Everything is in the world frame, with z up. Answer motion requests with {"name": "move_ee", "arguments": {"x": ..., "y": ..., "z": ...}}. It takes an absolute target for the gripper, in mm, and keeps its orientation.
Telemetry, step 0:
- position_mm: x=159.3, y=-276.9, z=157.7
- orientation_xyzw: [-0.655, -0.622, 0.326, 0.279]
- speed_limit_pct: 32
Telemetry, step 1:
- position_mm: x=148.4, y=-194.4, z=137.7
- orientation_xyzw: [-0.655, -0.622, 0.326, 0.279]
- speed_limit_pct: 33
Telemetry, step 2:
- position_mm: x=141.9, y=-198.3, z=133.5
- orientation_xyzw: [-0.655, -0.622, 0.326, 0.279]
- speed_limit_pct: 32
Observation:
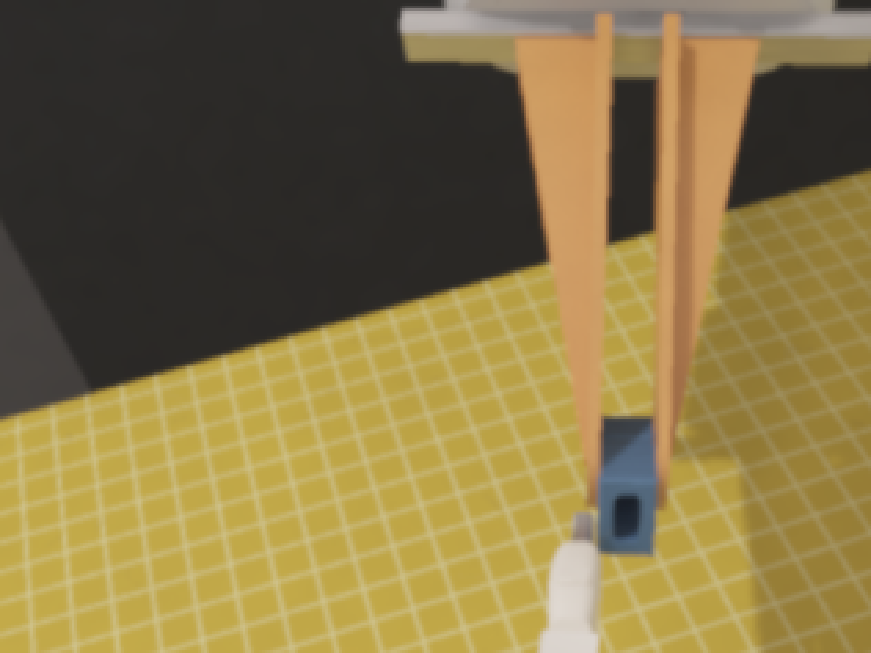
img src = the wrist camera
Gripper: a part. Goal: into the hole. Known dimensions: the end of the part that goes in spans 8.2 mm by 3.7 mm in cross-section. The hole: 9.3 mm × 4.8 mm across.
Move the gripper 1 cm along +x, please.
{"name": "move_ee", "arguments": {"x": 151.9, "y": -198.3, "z": 133.5}}
